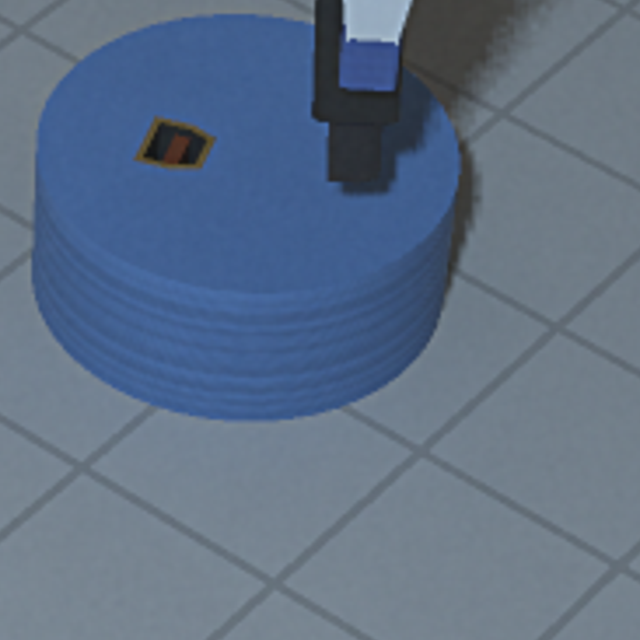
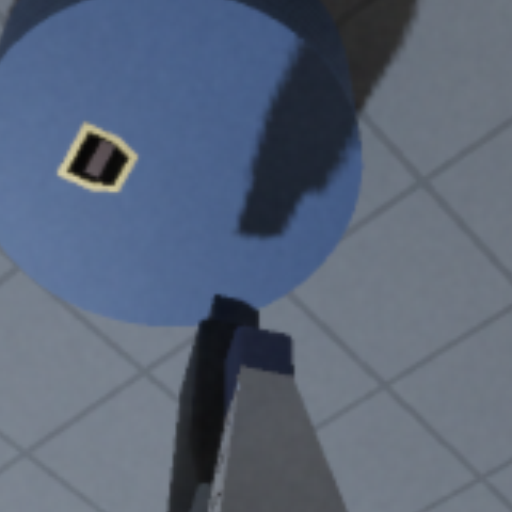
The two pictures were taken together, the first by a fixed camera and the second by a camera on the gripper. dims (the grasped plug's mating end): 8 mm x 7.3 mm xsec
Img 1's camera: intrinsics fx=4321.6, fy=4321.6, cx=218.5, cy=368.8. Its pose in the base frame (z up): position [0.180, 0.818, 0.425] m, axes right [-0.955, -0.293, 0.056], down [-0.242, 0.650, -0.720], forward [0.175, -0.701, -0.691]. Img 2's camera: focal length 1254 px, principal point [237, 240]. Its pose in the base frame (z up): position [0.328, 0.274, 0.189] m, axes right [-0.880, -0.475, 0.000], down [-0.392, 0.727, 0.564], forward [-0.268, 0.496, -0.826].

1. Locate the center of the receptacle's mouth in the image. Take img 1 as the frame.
[176, 146]
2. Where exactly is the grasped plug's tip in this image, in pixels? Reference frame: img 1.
[353, 167]
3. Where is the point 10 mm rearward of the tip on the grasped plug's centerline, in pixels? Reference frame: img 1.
[356, 107]
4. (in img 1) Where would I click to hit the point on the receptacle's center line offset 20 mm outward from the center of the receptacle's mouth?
[183, 36]
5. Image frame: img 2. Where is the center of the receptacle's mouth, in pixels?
[99, 161]
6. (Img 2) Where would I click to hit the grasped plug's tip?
[231, 319]
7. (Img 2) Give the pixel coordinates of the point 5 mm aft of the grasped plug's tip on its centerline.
[230, 337]
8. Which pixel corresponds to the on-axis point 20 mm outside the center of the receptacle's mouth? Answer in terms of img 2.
[86, 235]
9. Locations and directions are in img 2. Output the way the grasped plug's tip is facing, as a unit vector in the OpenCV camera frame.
[0.02, -0.48, 0.88]
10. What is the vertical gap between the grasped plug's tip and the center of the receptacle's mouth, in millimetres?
12 mm
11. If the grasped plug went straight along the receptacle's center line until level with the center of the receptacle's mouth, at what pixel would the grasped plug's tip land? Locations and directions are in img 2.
[231, 273]
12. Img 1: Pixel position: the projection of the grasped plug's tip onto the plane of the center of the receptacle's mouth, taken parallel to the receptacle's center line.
[346, 232]
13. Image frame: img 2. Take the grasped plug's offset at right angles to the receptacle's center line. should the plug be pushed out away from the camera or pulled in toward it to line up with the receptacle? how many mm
pulled in toward the camera, 19 mm
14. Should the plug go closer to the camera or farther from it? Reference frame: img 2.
Closer
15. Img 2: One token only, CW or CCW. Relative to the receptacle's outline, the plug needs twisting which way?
CW
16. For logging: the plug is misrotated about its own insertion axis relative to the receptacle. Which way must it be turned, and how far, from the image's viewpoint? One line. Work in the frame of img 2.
clockwise 14 degrees
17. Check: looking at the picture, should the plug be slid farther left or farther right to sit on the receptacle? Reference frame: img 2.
Farther left
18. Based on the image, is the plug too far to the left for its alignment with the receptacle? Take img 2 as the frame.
No
